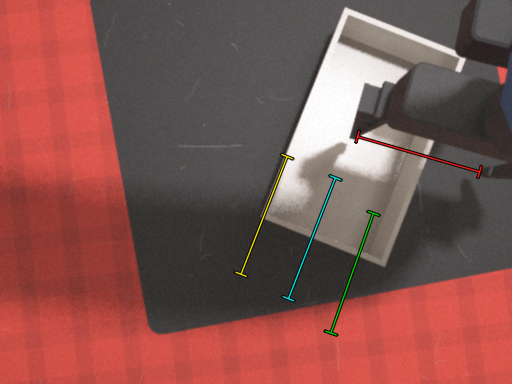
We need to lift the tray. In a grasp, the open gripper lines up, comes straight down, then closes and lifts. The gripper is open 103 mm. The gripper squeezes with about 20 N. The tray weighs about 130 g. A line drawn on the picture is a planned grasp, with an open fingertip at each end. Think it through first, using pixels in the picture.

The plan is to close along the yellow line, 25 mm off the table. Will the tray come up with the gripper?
Open fingertips: (241, 274) and (287, 156)
Way in: a finger hits the tray at (287, 153).
Answer: No
